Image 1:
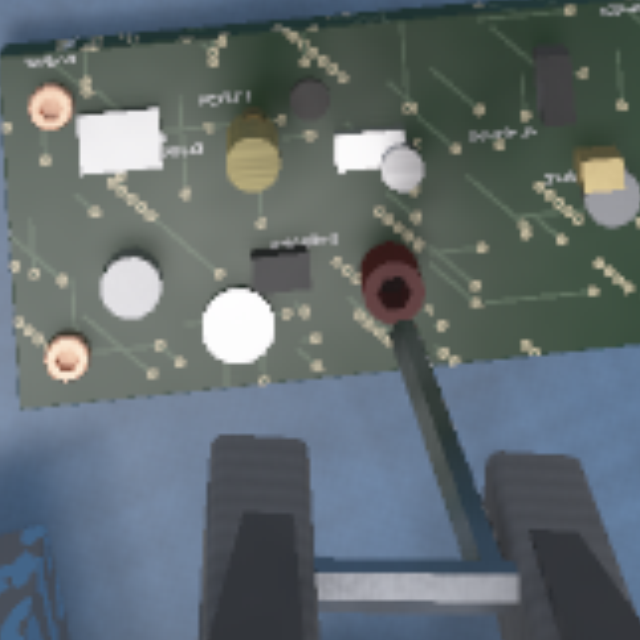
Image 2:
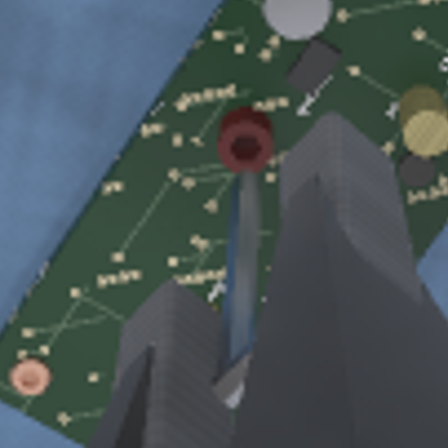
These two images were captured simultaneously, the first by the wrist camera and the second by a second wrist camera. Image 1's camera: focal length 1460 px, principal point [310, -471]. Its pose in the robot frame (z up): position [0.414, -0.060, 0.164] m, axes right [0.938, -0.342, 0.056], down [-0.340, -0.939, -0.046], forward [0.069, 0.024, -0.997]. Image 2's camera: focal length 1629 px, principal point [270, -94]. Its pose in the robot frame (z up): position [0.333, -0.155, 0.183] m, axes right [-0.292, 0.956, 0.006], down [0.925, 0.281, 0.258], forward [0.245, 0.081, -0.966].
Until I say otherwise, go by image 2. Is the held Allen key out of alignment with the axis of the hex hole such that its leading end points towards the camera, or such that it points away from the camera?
Towards

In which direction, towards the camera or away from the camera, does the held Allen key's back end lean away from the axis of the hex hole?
Away

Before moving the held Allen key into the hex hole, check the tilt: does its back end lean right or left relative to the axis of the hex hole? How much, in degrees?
Left, 1°

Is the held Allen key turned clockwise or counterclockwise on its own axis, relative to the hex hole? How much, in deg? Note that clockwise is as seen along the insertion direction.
Can't tell exactly from this view: probably between 32° clockwise and 1° clockwise. A closer look or another angle would help.
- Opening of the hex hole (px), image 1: [394, 293]
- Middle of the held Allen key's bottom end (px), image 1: [404, 334]
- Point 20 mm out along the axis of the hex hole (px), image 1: [419, 398]
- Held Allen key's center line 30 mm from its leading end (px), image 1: [470, 521]
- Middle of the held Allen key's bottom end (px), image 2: [246, 181]
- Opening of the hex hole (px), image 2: [245, 148]
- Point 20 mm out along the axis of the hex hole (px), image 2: [244, 226]
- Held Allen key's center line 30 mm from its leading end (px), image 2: [237, 333]
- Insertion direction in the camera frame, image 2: [-0.01, -0.26, 0.97]
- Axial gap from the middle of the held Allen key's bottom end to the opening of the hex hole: 8.7 mm
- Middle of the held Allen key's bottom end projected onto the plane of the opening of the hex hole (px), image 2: [247, 149]
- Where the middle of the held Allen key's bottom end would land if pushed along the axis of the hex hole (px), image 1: [394, 291]
